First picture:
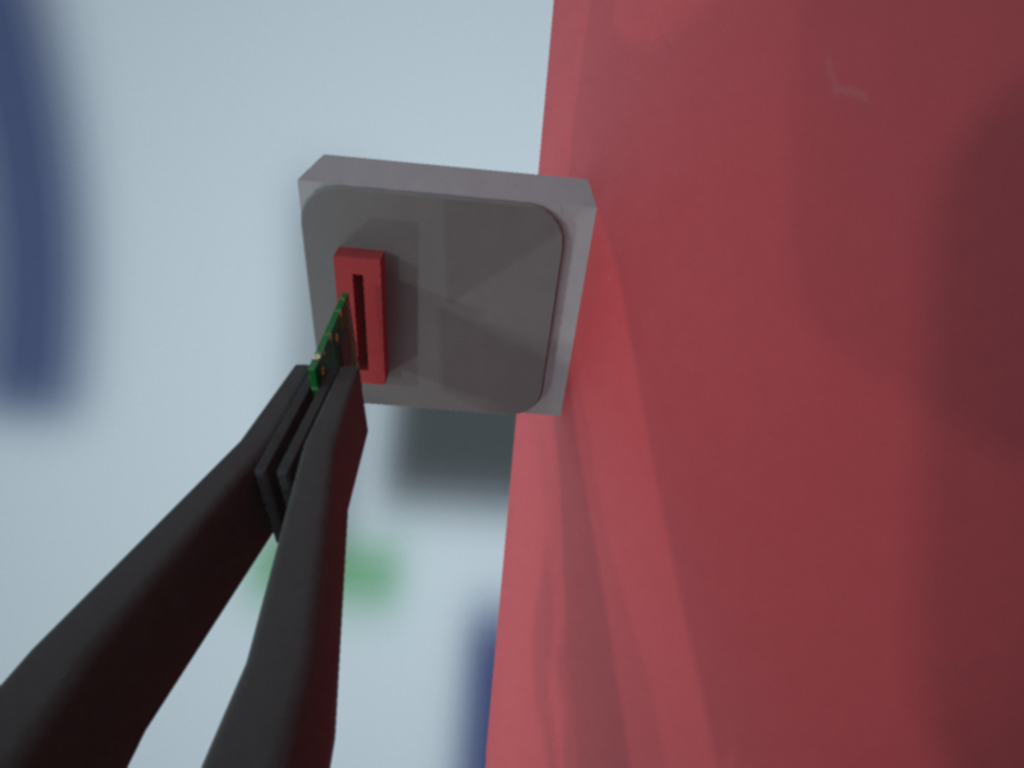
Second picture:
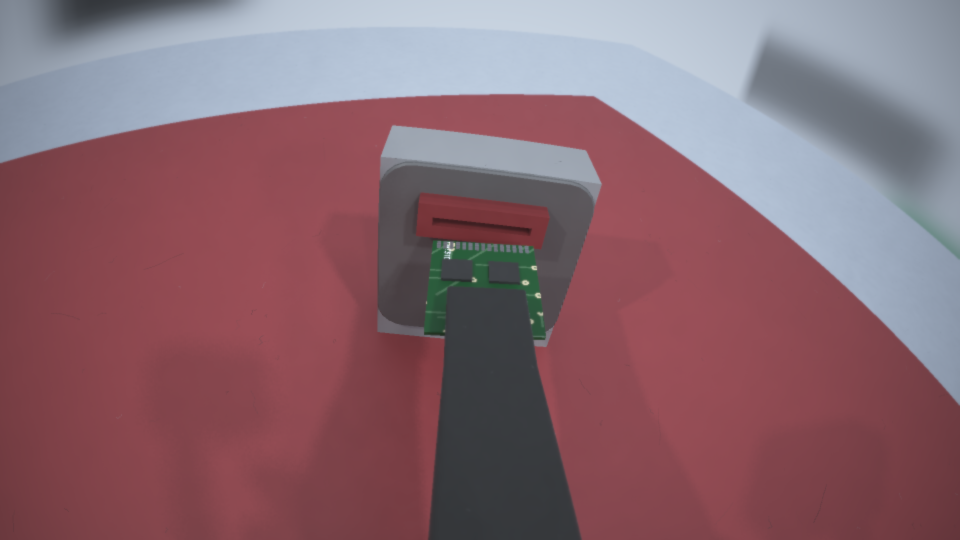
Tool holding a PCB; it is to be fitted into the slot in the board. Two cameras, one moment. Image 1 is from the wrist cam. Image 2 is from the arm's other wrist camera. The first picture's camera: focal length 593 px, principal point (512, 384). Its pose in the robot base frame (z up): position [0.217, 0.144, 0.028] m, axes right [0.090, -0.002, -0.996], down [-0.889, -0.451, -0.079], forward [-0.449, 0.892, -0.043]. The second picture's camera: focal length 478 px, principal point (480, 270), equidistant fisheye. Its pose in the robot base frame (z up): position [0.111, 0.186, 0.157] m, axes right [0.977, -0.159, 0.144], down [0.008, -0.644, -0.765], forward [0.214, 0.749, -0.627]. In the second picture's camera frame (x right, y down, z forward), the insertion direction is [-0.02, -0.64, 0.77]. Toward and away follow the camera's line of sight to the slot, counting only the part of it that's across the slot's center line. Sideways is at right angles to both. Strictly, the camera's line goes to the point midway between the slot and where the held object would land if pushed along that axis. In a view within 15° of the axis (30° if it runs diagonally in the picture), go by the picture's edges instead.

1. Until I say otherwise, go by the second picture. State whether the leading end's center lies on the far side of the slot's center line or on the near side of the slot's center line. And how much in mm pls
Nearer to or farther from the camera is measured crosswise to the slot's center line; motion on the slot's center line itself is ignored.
0.0 mm
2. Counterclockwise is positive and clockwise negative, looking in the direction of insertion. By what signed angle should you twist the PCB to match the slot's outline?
-4°
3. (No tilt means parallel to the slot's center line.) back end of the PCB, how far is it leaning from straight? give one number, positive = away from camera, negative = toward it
+2°
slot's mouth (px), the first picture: (360, 324)
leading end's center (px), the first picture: (353, 341)
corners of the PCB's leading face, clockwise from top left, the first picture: (342, 291), (348, 291), (362, 386), (357, 386)
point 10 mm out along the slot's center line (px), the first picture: (353, 341)
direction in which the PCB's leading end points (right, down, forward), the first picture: [-0.03, -0.58, 0.81]
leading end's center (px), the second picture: (483, 244)
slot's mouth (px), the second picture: (482, 226)
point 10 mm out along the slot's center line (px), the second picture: (482, 244)
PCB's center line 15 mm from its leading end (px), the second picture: (484, 276)
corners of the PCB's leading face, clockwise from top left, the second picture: (433, 239), (533, 245), (532, 249), (433, 243)
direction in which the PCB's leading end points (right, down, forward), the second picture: [-0.01, -0.66, 0.75]
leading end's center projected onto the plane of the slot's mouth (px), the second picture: (482, 226)
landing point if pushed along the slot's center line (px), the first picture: (360, 324)
